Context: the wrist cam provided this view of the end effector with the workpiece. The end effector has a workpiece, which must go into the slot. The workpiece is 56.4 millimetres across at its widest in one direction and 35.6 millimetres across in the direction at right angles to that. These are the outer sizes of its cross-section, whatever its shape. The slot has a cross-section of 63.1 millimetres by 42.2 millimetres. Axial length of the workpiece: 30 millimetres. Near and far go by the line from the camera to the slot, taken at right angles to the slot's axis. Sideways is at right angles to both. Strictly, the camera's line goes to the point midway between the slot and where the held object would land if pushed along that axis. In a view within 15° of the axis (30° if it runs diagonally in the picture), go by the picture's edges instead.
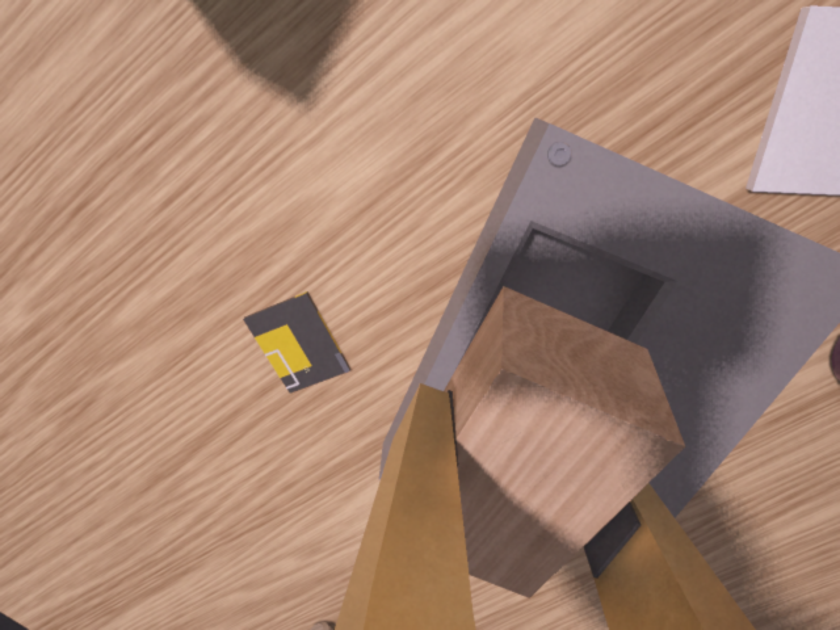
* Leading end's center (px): (516, 403)
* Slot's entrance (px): (548, 350)
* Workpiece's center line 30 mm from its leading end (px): (517, 501)
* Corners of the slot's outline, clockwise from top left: (534, 229), (667, 284), (560, 448), (442, 408)
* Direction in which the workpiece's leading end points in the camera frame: [0.15, -0.51, 0.84]
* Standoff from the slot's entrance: 28.2 mm
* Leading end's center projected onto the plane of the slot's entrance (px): (501, 348)

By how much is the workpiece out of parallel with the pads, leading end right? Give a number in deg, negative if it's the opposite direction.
5.1

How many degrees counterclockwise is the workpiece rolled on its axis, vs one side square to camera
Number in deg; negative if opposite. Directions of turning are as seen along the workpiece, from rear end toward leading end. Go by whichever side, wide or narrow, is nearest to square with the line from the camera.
-28.0

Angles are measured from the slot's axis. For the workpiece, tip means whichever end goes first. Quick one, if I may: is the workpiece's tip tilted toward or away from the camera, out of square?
Toward

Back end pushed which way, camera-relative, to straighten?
Toward the camera.

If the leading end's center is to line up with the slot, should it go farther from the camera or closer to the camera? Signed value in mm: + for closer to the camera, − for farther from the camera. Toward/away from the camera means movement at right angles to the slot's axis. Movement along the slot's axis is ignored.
-5.7

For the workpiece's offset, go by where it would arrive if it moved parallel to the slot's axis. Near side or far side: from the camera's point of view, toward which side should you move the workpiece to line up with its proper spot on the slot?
Far side

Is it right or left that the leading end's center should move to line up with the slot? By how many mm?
Right, 12.9 mm
